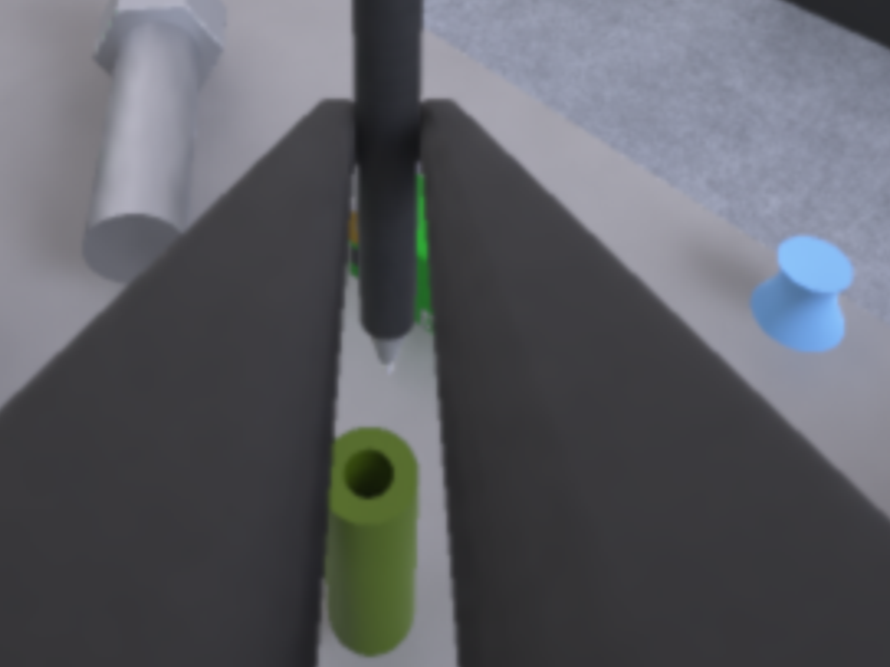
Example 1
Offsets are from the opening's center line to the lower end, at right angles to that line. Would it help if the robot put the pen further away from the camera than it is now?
Yes

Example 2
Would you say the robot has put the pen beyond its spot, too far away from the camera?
No

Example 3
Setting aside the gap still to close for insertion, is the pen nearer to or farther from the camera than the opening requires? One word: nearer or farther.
nearer

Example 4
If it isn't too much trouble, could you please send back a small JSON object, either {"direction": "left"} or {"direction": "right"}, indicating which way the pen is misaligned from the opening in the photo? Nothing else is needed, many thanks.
{"direction": "right"}

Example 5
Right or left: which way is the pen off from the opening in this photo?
It's off to the right.
